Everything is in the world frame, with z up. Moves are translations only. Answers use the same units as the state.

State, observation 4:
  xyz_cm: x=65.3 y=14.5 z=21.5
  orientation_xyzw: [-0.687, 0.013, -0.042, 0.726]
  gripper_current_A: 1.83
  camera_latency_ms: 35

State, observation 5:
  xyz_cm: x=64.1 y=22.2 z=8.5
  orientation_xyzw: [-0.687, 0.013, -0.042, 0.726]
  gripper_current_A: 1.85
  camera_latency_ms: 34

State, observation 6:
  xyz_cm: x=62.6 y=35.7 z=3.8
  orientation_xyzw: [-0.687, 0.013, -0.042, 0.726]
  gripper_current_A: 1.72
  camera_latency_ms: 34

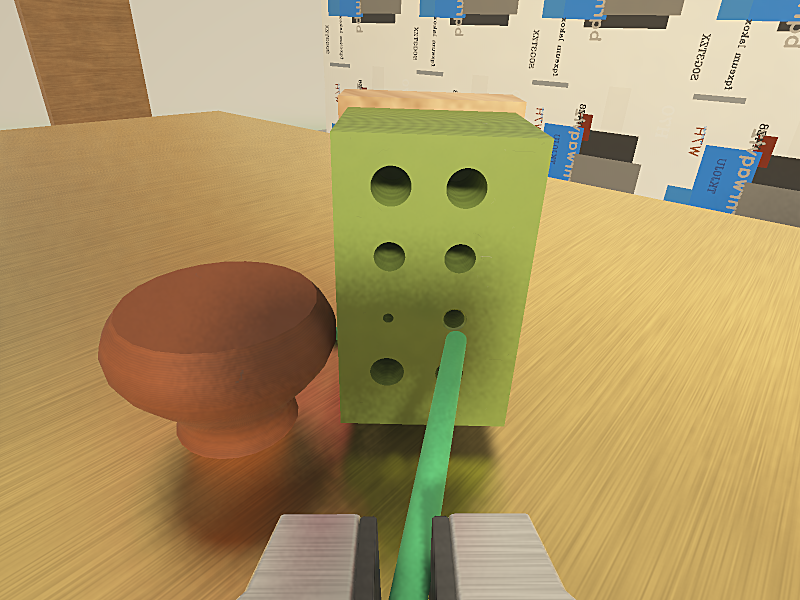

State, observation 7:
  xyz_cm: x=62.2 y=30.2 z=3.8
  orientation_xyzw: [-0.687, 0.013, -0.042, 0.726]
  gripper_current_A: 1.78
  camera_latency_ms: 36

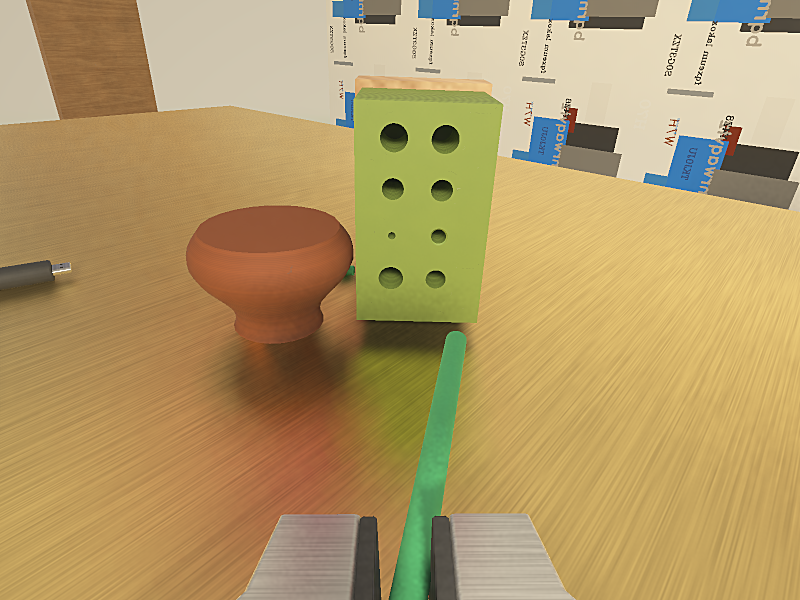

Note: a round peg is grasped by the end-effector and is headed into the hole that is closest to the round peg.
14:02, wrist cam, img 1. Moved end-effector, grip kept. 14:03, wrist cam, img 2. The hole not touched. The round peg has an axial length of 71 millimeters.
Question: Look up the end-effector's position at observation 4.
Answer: x=65.3 y=14.5 z=21.5
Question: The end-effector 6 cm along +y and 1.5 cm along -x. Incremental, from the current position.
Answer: x=-1.5 y=6.0 z=0.0
